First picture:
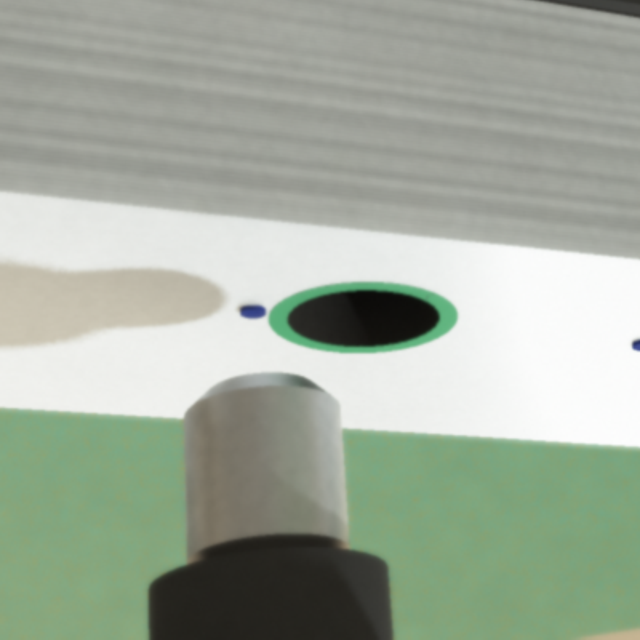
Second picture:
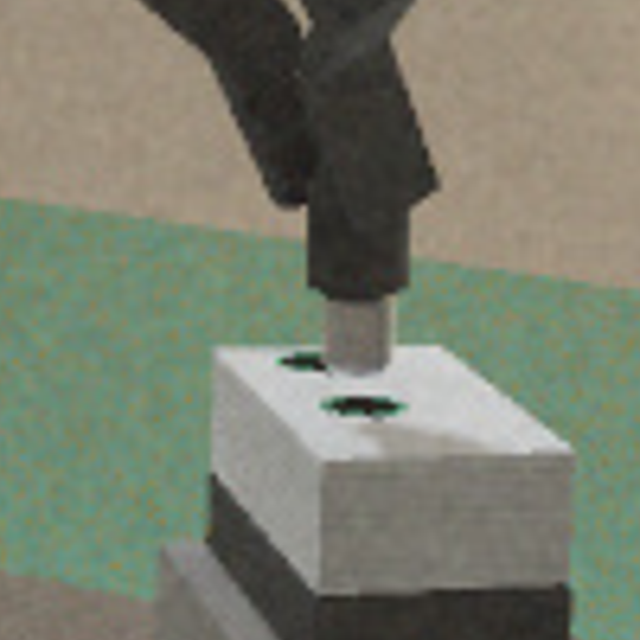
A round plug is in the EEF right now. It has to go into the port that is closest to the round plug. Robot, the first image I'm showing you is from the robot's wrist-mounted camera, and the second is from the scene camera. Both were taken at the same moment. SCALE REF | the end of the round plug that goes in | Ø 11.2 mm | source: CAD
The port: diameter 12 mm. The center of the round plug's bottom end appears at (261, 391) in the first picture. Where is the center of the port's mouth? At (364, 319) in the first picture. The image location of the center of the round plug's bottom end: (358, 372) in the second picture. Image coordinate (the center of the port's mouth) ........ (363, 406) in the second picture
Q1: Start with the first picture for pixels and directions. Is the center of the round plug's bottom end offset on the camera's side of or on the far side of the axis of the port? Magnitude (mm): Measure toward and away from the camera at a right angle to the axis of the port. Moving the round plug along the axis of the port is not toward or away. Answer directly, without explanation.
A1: 5.5 mm to the camera's side
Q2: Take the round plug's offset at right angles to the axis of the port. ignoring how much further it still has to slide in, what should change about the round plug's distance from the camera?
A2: make it farther
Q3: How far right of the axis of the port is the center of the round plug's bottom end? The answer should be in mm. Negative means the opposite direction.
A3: -7.6
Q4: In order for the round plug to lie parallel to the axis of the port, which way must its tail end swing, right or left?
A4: Left
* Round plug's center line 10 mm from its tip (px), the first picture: (267, 524)
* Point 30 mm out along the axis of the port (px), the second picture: (370, 230)
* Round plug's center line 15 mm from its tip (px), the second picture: (358, 281)
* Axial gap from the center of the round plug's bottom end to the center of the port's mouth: 8.0 mm
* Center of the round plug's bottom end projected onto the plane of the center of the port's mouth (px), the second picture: (356, 419)
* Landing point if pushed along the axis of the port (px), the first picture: (264, 291)
